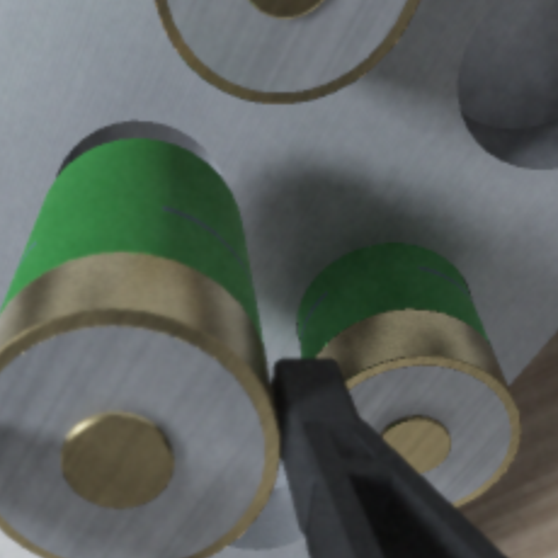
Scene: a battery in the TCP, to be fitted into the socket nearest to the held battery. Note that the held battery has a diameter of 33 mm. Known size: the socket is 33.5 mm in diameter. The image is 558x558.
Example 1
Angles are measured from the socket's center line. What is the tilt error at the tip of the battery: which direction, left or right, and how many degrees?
Left, 3°

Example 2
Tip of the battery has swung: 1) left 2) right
1

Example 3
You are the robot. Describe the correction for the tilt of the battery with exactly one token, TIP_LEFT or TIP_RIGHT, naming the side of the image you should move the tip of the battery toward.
TIP_RIGHT

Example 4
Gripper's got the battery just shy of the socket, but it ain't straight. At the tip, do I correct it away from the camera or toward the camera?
Toward

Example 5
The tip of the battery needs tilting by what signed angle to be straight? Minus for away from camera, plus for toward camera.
+5°

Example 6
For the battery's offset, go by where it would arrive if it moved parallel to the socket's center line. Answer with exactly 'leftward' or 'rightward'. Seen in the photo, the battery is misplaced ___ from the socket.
rightward

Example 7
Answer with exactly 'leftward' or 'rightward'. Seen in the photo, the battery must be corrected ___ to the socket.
leftward

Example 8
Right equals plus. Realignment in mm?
-1.3 mm

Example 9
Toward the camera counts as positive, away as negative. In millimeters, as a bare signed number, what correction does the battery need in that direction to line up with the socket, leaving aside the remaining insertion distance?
-6.4

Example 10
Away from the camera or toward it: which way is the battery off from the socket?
toward

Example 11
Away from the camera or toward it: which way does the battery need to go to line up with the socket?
away
